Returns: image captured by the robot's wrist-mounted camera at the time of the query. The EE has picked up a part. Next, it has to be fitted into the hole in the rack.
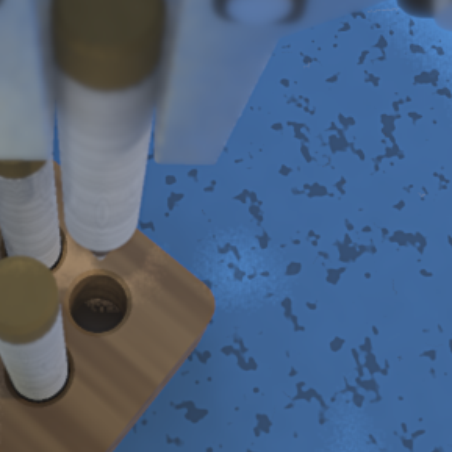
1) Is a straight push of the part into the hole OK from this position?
Yes. It's lined up and straight, so push it straight in.

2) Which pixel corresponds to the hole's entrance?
(98,302)

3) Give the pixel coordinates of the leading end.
(100,256)

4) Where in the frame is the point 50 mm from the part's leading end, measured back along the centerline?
(103,152)

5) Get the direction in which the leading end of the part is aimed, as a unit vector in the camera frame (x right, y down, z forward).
[-0.07, 0.43, 0.90]

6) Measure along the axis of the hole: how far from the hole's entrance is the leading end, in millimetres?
Can't tell exactly from nearly end-on: roughly 24 to 46 mm. A side view would settle it.

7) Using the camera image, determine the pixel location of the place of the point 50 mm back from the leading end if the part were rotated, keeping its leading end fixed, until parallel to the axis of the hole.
(103,152)

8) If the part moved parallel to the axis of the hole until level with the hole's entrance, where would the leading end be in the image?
(98,302)
